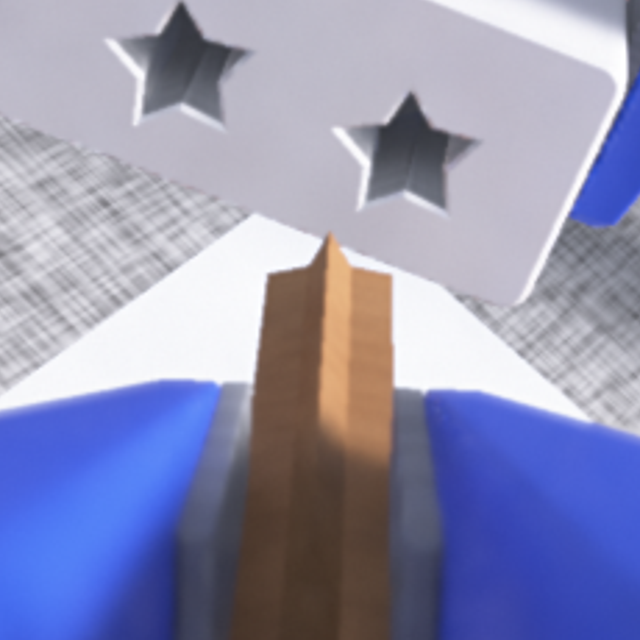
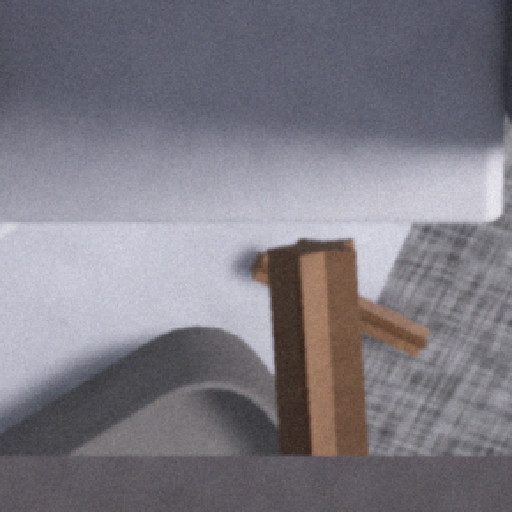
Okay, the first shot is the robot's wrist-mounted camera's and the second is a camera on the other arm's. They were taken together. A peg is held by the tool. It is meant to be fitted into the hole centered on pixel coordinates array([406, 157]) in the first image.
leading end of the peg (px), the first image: (329, 292)
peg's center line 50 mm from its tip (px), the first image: (314, 580)
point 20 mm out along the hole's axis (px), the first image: (384, 257)
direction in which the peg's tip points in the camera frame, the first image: [0.00, -0.43, 0.90]
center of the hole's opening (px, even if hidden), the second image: (341, 183)
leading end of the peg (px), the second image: (315, 246)
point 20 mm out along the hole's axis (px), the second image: (340, 355)
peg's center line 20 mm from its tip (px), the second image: (326, 412)
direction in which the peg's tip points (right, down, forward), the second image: [-0.06, -1.00, -0.02]
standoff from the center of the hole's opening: 10 mm
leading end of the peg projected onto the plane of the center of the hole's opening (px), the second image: (316, 160)
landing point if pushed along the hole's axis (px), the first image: (343, 239)
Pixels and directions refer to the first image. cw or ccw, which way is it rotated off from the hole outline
ccw
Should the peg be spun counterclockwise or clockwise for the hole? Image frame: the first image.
Clockwise
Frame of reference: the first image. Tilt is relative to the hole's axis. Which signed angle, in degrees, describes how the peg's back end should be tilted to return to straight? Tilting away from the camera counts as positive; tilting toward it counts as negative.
+6°
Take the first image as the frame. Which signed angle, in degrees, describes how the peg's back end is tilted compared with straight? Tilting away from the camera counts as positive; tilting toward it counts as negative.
-6°
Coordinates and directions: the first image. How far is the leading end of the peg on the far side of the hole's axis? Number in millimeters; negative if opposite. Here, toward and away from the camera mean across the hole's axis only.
10
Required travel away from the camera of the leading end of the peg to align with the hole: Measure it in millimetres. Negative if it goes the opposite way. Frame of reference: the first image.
-10
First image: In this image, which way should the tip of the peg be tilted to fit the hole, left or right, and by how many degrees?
Right, 5 degrees
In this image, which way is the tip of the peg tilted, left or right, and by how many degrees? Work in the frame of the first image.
Left, 5 degrees
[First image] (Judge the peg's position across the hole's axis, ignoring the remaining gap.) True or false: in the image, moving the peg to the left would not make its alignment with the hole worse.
False
